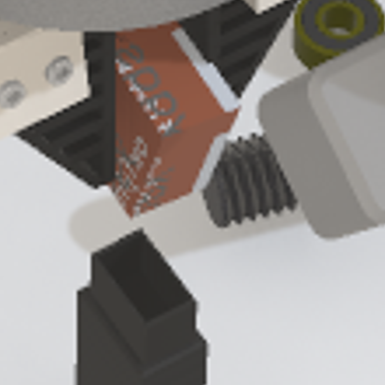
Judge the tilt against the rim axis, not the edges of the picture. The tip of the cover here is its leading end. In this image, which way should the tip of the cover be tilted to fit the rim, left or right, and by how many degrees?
Right, 12 degrees
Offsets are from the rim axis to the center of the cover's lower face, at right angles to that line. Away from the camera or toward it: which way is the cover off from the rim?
away
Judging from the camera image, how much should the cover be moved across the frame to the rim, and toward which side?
2.5 mm toward the right
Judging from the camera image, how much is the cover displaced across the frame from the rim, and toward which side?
2.5 mm toward the left
